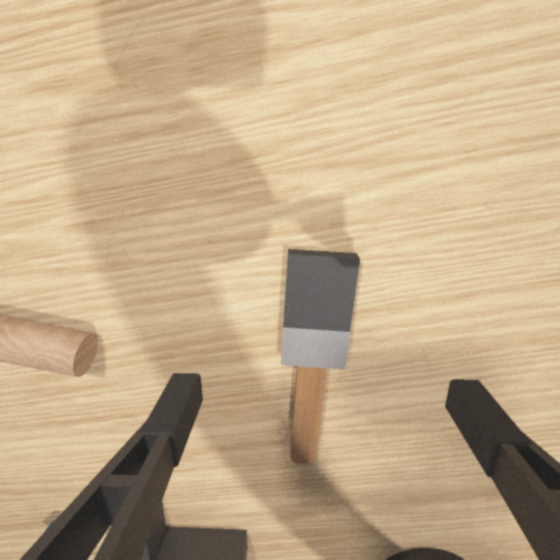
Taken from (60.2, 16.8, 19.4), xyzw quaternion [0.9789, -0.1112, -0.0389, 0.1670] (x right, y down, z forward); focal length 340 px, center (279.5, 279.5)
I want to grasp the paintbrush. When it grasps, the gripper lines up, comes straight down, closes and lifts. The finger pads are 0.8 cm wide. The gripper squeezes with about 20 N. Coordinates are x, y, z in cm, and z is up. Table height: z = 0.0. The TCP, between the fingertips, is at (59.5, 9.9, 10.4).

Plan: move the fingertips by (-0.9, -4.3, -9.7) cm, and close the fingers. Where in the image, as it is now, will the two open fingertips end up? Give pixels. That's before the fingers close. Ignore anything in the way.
(248, 348) and (370, 351)

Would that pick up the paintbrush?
Yes.
